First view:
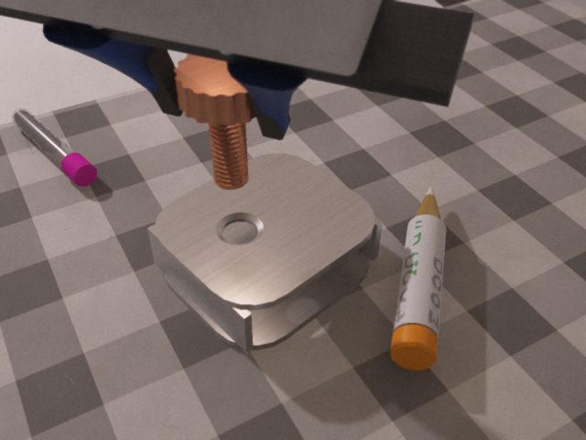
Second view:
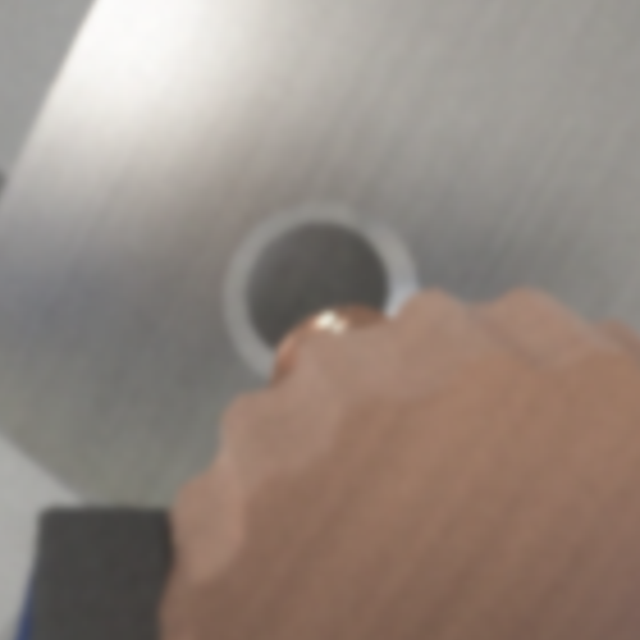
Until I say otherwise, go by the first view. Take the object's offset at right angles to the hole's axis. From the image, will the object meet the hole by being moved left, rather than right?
No
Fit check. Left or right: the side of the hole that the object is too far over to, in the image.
Left
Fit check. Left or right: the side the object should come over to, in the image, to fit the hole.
Right
